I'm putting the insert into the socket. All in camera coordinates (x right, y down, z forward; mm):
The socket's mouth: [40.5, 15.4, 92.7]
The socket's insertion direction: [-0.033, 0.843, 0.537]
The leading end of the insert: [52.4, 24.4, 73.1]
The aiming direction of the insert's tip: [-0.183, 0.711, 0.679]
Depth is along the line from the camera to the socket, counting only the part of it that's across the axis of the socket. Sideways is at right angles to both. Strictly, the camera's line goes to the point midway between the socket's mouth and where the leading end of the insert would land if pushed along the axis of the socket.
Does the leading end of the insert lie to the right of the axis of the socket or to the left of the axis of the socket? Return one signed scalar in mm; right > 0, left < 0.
23
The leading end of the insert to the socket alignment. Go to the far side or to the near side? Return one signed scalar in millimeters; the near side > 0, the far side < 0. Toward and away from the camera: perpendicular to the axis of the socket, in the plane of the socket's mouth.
-9
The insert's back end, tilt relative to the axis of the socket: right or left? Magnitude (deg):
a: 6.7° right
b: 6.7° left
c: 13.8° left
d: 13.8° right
d
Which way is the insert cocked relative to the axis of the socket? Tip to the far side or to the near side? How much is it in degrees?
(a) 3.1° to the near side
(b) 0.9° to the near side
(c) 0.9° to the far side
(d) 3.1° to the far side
d
